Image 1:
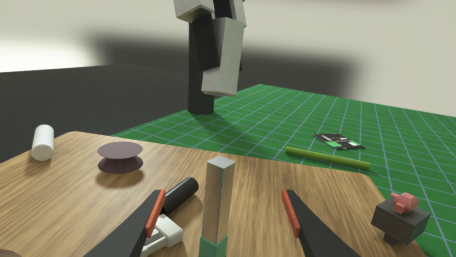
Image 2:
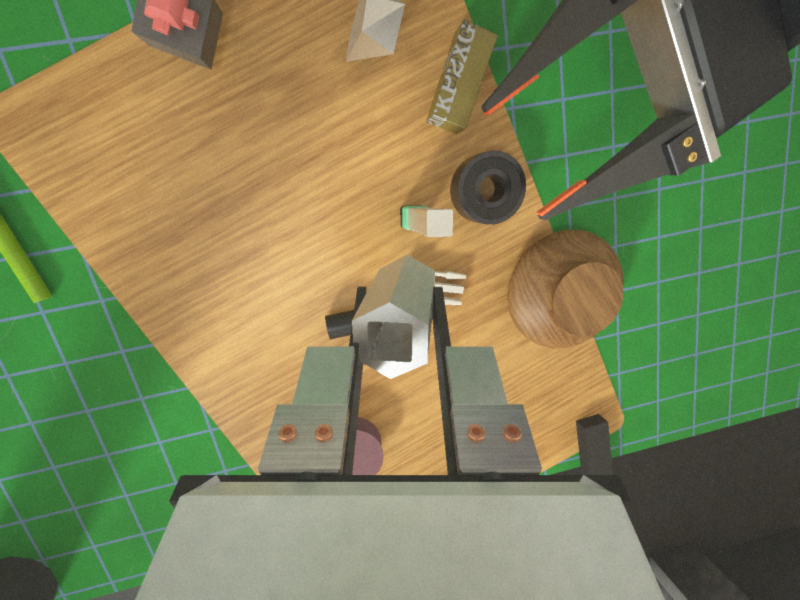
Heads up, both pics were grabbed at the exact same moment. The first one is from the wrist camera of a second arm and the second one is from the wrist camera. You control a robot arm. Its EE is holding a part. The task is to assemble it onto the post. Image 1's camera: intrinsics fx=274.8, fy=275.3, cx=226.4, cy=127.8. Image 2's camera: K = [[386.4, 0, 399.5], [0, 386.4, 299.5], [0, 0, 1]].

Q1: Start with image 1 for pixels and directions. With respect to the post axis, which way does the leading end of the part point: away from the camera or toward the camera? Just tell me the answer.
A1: toward

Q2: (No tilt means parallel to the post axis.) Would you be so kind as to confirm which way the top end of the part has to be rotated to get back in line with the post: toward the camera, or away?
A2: Toward

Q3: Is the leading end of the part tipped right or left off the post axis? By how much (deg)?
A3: left, 1.4°

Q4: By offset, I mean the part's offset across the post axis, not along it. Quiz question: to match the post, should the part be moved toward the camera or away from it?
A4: Toward it

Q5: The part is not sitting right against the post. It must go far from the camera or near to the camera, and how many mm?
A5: Near to the camera, by 30.3 mm.

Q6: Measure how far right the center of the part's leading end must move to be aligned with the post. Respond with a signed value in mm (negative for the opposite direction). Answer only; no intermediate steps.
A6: 5.3

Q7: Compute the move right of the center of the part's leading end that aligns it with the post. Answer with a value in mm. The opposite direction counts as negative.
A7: 5.3
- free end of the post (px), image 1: (221, 161)
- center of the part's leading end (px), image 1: (219, 94)
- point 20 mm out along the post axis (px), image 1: (224, 130)
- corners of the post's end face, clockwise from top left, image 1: (206, 161), (219, 155), (236, 161), (223, 168)
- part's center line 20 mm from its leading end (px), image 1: (222, 64)
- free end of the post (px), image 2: (440, 223)
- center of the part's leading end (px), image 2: (407, 284)
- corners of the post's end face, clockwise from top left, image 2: (427, 209), (453, 209), (452, 236), (426, 237)
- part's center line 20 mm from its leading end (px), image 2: (400, 305)
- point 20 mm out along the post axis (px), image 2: (451, 226)
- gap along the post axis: 34.1 mm
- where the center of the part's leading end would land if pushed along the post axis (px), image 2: (395, 269)
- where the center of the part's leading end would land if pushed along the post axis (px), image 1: (214, 142)

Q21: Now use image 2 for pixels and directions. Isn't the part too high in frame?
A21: No

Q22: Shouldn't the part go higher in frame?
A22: Yes

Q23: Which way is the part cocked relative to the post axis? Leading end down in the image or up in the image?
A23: up

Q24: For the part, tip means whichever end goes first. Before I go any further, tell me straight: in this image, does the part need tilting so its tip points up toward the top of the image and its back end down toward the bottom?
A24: No
